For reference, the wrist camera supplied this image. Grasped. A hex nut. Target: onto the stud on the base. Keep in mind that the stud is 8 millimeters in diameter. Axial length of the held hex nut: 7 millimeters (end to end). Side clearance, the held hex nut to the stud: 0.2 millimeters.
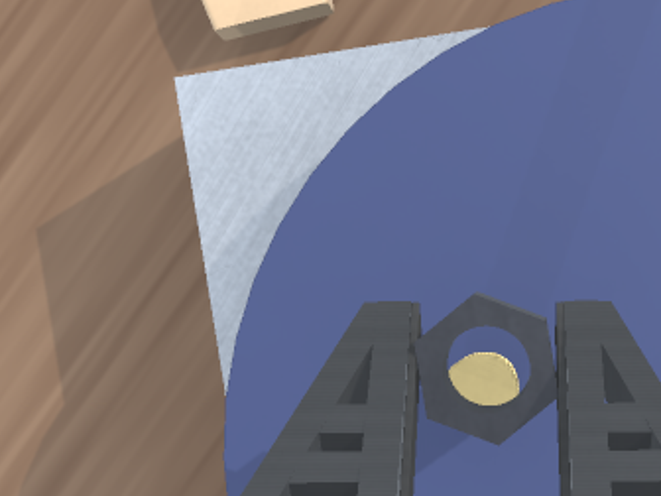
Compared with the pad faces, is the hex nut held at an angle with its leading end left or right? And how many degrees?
right, 2°

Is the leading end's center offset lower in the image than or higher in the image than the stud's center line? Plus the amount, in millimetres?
higher, 3.0 mm

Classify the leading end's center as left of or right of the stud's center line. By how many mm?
right, 1.0 mm

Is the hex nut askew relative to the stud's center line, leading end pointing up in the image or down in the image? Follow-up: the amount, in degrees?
up, 4°

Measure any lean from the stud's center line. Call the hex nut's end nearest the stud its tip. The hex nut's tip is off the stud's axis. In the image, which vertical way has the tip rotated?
Up
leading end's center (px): [489, 363]
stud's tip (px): [480, 392]
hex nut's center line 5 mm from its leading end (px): [487, 368]
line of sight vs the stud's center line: 3°
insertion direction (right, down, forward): [-0.01, 0.01, 1.00]
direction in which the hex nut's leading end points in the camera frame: [0.01, -0.06, 1.00]
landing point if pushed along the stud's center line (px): [489, 363]
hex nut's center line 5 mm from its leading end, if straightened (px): [488, 364]
